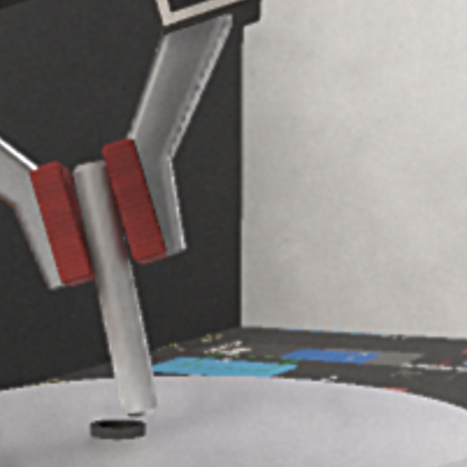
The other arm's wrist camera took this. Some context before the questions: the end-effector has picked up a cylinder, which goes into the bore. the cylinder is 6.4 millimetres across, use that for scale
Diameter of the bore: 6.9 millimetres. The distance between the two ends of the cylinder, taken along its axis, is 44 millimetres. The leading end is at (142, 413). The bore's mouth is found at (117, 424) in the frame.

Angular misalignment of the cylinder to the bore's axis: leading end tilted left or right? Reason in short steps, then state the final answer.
Leading end at (142, 413)
30 mm back along its center line: (106, 242)
If it were straight, that would be at (141, 239)
The difference has a component of 34.5 px left
At about 5.95 px/mm, that's 34.5 / 5.95 = 5.8 mm
Its back end leans asin(5.8 / 30) = 11° that way, so its leading end points right
Final answer: Right
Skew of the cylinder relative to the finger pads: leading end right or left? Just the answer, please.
Left
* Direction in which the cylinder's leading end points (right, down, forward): [0.21, 0.97, 0.12]
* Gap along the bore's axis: 1.5 mm
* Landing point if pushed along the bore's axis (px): (142, 422)
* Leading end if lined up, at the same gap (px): (117, 415)
